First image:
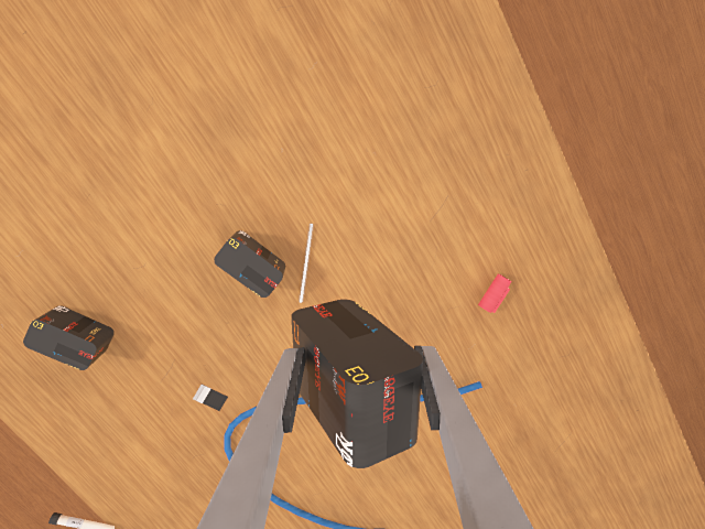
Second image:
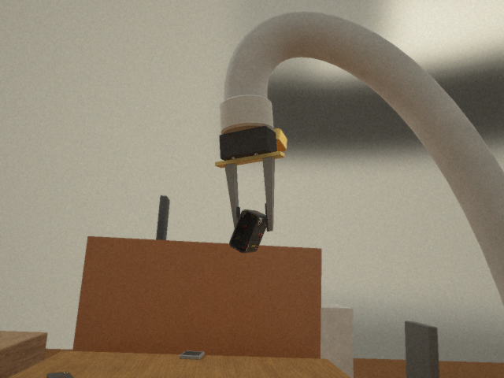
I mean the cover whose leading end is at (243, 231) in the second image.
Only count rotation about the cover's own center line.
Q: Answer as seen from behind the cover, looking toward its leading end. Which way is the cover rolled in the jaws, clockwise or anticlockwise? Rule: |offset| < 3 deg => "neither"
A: anticlockwise
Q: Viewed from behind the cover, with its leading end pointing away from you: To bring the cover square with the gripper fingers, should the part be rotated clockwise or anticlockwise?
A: clockwise
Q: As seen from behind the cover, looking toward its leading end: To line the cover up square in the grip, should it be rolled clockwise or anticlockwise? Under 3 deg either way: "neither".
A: clockwise
